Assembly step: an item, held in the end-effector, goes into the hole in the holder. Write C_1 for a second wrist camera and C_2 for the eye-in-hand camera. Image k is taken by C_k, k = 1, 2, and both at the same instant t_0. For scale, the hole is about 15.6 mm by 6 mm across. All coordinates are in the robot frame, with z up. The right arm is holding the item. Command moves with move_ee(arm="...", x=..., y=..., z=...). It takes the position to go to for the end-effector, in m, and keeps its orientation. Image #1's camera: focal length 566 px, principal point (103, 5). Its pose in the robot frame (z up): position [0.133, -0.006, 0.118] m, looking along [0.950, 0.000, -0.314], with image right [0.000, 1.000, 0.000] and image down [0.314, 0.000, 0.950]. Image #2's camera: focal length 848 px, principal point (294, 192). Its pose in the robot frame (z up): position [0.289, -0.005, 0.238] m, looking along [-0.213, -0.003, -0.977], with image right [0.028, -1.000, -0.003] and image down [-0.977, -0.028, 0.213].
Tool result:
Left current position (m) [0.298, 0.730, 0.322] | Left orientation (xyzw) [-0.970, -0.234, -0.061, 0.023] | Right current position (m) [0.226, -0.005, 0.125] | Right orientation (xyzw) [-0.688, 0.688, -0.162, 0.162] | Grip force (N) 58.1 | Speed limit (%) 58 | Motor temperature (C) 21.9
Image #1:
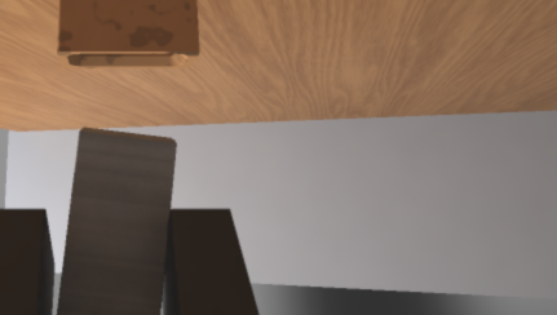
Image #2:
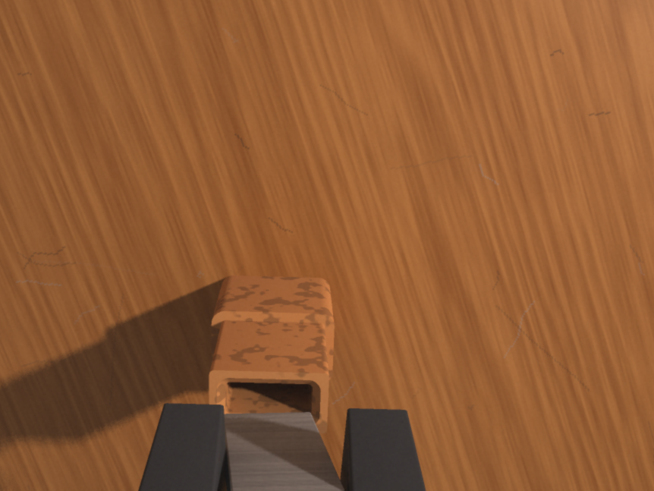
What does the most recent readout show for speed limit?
58%

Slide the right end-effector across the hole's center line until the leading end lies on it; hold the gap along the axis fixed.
move_ee(arm="right", x=0.225, y=-0.005, z=0.125)
